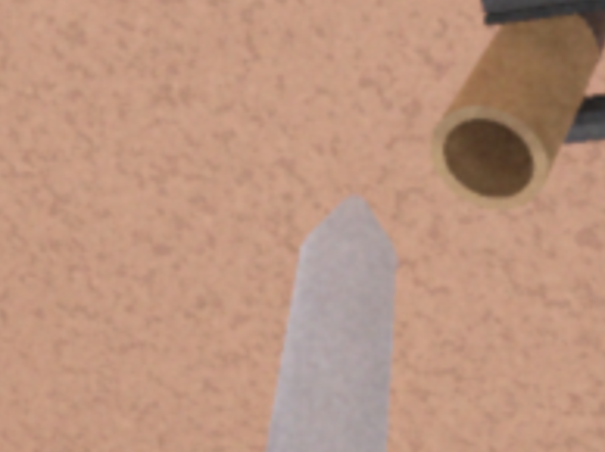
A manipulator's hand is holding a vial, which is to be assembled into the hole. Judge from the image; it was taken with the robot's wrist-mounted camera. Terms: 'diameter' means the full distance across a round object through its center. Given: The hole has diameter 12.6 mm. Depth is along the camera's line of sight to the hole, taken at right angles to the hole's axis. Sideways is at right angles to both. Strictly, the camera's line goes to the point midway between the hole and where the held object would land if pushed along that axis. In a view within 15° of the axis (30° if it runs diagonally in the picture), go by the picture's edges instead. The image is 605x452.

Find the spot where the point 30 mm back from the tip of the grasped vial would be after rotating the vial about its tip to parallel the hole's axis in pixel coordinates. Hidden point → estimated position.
[230, 387]
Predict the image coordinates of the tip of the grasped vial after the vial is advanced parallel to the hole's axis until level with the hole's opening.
[409, 123]
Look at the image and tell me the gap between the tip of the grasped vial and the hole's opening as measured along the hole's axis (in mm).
18.2 mm
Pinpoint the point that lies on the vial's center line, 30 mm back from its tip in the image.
[332, 402]
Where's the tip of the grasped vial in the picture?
[354, 203]
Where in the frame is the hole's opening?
[488, 159]
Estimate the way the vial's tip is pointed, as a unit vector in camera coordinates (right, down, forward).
[0.00, -0.52, 0.85]
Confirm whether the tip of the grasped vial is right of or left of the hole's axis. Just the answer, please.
left
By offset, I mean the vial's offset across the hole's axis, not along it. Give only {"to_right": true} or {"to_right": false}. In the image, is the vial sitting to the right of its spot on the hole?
{"to_right": false}
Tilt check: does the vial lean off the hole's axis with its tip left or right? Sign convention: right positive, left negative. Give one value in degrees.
-18
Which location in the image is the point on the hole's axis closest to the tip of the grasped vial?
[442, 244]
